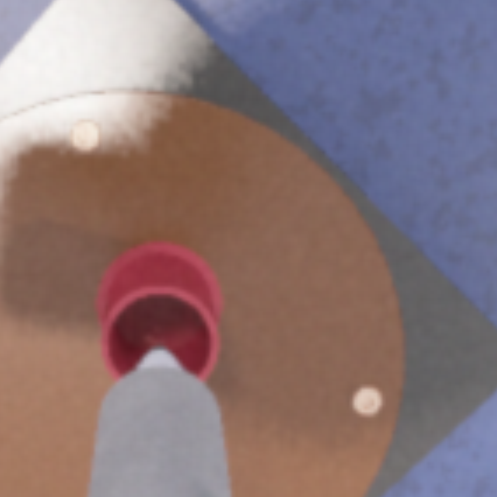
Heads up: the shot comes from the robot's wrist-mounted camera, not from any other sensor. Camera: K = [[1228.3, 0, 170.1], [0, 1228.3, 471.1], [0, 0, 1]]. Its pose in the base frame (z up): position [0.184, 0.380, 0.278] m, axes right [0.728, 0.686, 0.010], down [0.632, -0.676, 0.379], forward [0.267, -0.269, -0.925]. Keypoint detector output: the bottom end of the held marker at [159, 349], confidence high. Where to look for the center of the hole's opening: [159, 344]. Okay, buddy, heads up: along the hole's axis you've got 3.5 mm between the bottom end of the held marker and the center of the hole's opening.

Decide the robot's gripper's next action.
It's lined up and straight, so guide it straight in.

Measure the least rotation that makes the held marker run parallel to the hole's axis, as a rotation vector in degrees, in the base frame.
[0, 0, 0]

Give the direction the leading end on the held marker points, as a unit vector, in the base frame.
[0.00, 0.00, -1.00]
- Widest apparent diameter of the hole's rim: 104 px
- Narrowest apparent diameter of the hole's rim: 100 px
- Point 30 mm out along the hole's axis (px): [160, 396]
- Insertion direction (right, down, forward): [-0.01, -0.38, 0.93]
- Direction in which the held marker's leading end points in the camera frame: [-0.01, -0.38, 0.92]
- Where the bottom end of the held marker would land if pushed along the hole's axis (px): [159, 343]
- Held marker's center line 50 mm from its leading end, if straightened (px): [160, 447]
